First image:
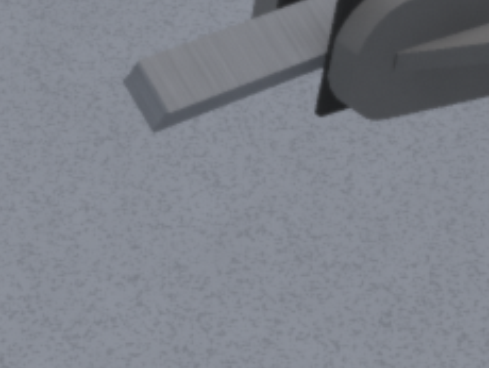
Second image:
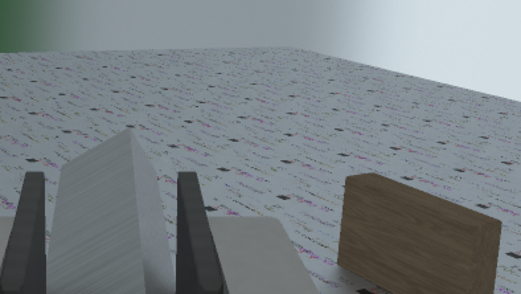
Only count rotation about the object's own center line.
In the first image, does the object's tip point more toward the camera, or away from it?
toward

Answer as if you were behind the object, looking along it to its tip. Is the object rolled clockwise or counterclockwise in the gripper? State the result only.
counterclockwise

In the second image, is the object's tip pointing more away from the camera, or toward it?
away

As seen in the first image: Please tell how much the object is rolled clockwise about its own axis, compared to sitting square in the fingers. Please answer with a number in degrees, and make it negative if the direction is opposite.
30
